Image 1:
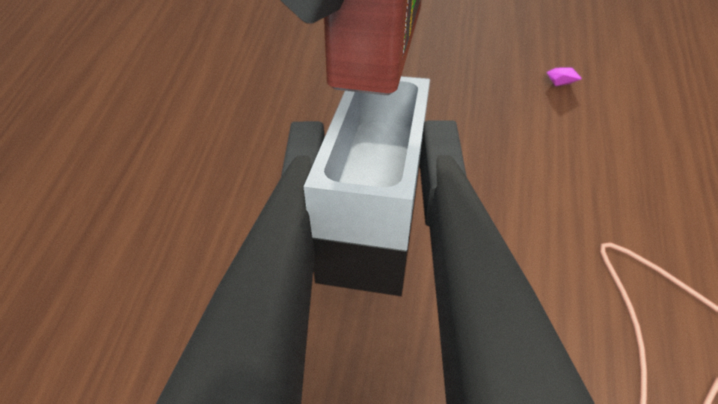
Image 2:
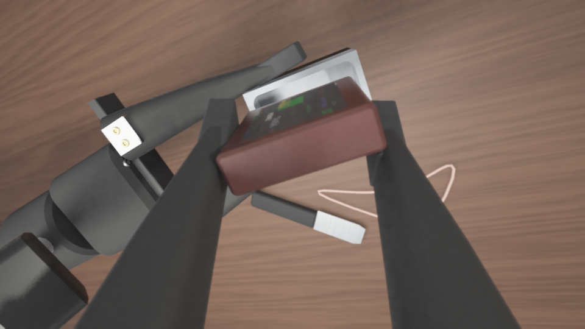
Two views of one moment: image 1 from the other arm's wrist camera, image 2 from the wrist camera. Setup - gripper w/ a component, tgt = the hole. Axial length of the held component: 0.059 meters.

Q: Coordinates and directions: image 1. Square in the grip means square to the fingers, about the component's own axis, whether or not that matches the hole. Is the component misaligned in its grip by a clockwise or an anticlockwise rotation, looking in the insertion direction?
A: Anticlockwise
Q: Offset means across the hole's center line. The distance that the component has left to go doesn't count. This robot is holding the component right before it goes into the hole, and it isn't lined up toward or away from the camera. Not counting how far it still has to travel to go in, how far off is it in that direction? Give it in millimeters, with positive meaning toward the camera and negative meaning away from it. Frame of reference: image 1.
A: +2.5 mm
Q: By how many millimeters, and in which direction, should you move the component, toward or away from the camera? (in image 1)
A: 2.5 mm away from the camera
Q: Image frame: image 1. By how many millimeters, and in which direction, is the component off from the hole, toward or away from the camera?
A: 2.5 mm toward the camera
